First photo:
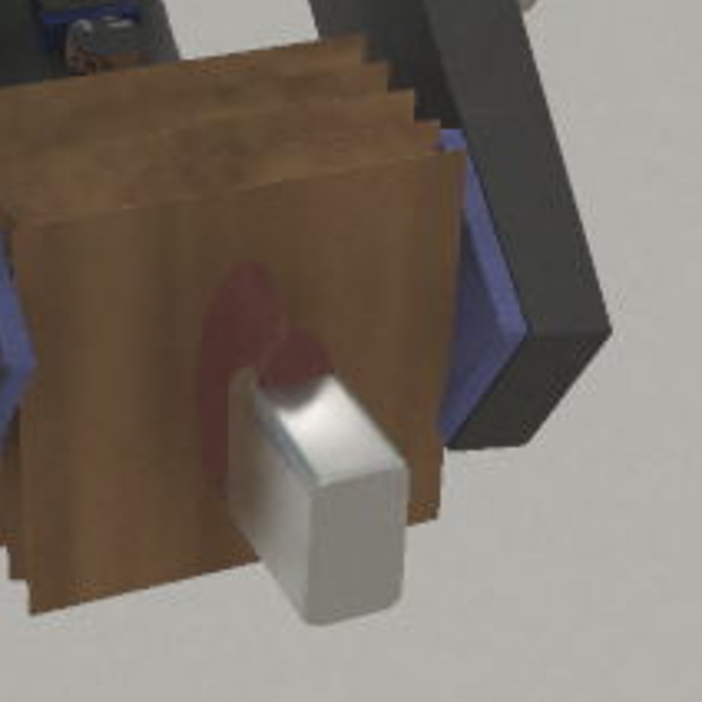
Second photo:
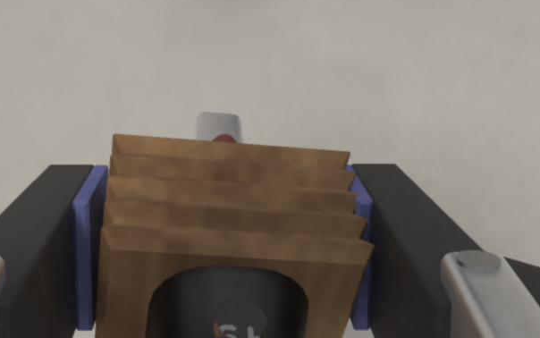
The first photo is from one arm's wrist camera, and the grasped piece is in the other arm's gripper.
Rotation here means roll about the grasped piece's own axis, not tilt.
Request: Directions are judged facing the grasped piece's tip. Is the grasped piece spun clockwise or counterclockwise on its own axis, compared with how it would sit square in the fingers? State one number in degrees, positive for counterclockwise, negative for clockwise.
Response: 7.6

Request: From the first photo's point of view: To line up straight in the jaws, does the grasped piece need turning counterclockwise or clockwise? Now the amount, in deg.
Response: clockwise, 7.6 degrees

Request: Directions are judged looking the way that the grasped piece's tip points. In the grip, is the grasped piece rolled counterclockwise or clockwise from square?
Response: clockwise

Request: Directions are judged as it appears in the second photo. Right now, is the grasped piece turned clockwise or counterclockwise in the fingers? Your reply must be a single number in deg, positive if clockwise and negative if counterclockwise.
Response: 7.6
